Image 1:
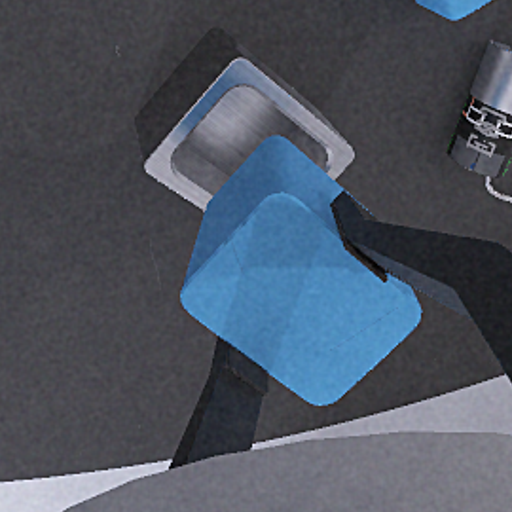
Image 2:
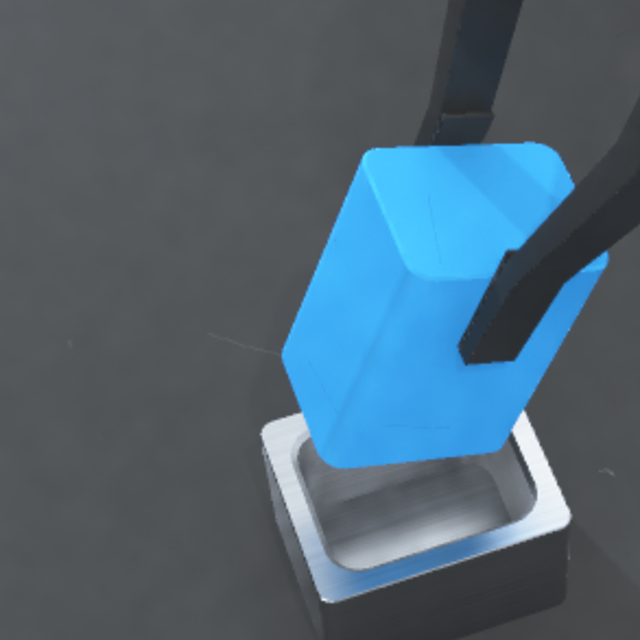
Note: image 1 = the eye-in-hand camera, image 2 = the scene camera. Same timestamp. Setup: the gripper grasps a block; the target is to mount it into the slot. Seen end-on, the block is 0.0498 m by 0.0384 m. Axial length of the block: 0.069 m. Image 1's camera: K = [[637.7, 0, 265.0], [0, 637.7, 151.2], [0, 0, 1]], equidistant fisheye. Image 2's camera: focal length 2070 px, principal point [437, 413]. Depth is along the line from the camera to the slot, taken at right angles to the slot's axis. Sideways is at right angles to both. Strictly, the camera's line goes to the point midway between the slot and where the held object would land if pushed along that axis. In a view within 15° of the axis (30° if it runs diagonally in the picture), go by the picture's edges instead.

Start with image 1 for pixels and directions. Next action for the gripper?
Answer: Swing the block's back end 7° right and 20° away from the camera, pivoting on its leading end. Shift the block 3.5 mm towards the camera. Then slide it straight in.
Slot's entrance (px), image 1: [254, 161]
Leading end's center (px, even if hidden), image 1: [291, 217]
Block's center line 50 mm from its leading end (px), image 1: [299, 276]
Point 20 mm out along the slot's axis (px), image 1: [268, 186]
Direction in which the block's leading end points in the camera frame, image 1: [0.00, -0.21, 0.98]
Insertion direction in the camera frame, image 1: [-0.27, -0.43, 0.86]
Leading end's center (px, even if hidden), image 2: [393, 398]
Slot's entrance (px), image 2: [413, 473]
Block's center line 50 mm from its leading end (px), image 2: [459, 264]
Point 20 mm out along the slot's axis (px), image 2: [410, 433]
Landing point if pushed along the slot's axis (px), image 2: [399, 478]
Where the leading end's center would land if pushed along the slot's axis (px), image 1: [261, 166]

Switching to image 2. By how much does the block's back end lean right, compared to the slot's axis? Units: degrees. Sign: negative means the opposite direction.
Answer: 20

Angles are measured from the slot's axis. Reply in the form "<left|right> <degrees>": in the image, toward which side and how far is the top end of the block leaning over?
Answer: right 20
